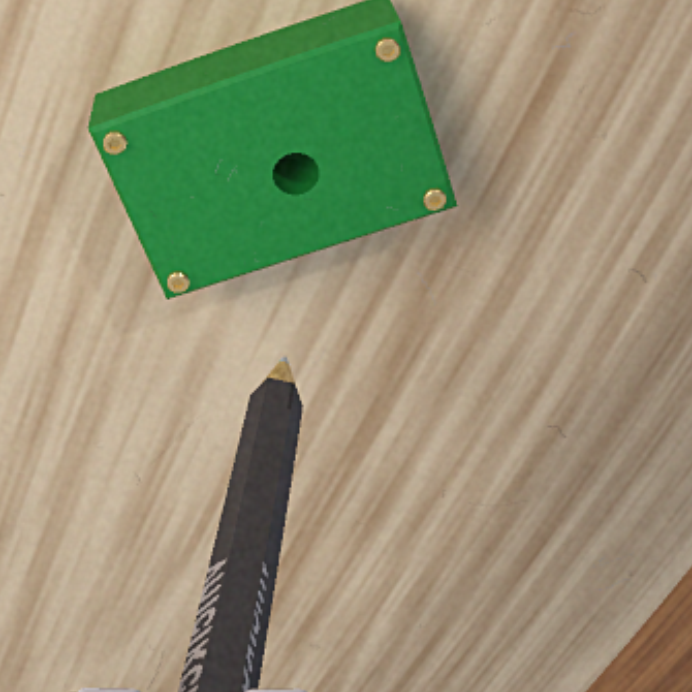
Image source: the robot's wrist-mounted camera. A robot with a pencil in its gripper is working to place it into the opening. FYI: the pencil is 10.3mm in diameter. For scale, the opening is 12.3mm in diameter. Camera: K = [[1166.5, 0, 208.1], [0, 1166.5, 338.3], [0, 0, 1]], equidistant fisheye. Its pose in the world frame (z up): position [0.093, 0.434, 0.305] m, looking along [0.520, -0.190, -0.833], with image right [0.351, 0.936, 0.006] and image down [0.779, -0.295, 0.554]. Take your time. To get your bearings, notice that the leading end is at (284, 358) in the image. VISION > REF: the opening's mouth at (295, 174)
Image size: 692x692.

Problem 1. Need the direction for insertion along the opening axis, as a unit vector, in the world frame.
[0.00, 0.00, -1.00]

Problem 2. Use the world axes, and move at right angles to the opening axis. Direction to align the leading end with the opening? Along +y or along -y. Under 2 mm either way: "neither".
+y

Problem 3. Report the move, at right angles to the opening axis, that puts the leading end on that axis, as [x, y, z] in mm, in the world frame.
[0.4, 8.2, 0.0]

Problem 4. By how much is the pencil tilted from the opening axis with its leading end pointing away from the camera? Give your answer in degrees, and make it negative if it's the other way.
9

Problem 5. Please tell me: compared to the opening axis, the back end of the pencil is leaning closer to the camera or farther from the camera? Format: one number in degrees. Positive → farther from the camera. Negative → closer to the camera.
-9

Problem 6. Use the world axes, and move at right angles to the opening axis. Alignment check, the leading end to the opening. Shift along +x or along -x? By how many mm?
0 mm

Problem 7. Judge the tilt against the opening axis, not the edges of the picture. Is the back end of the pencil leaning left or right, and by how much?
Left, 7°

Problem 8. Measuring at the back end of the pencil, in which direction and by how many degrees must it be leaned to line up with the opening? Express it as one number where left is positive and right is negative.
-7°

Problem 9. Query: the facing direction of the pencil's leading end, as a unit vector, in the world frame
[0.18, 0.09, -0.98]

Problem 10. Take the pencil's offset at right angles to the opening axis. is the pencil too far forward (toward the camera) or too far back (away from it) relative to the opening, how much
too far back, 1 mm

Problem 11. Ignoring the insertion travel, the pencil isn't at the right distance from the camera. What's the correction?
Bring it closer to the camera.
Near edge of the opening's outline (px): (293, 153)
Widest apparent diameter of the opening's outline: 47 px
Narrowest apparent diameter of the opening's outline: 42 px
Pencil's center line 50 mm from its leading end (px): (258, 493)
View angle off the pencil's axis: 27°
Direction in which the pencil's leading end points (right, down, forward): [0.14, -0.43, 0.89]
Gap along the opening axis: 81 mm
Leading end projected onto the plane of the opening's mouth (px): (265, 182)
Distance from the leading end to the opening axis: 8 mm
